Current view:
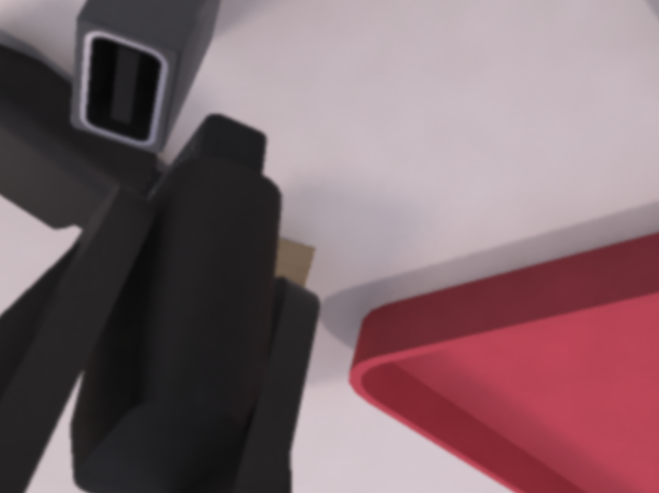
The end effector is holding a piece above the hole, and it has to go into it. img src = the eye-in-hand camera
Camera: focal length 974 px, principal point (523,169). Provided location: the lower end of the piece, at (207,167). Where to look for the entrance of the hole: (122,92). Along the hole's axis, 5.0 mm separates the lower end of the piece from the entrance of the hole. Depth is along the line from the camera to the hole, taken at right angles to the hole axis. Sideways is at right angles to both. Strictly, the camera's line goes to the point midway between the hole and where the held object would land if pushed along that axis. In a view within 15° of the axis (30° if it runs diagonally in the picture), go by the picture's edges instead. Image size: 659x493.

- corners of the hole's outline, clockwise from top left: (91,31), (163,56), (148,144), (84,124)
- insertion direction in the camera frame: [0.12, -0.79, 0.60]
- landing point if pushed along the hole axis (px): (219,135)
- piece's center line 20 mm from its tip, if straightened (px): (149,310)
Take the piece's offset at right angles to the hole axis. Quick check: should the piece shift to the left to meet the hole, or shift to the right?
It should shift to the left.
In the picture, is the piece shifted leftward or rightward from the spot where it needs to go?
It's shifted rightward.
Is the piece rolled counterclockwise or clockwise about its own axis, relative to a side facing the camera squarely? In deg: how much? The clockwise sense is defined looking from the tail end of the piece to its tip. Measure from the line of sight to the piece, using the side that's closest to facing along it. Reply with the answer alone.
19° clockwise
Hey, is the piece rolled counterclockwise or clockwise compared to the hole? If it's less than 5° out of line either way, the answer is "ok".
clockwise
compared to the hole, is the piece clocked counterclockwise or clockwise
clockwise
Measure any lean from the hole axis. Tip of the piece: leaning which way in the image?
Left
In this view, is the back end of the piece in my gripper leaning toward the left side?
No
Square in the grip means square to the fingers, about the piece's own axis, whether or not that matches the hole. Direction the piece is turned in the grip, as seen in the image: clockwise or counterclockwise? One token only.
counterclockwise
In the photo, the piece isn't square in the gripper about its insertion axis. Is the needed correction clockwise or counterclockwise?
Clockwise
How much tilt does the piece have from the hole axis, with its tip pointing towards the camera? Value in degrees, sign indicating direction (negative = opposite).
-12
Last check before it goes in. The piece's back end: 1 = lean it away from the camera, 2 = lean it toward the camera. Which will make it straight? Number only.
1
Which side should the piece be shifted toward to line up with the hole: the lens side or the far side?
the lens side
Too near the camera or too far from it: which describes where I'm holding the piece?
Too far from it.
